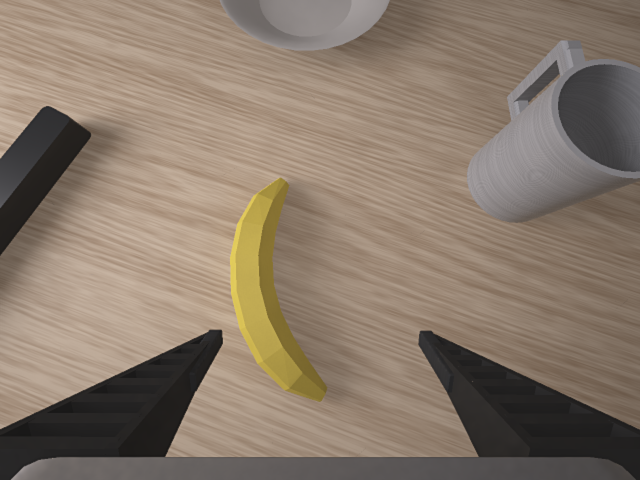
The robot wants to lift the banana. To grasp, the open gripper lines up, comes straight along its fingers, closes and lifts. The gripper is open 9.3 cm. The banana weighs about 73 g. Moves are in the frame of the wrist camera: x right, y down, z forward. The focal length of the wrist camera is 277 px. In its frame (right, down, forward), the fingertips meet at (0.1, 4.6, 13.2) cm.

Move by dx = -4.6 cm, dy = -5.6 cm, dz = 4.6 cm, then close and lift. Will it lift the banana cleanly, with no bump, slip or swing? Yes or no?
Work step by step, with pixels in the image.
Open fingertips: (176, 224) and (321, 225)
Their height above the table: 3.7 cm
Way in: clear.
Between the pads: nothing. They close 1.2 cm short of it.
Answer: No
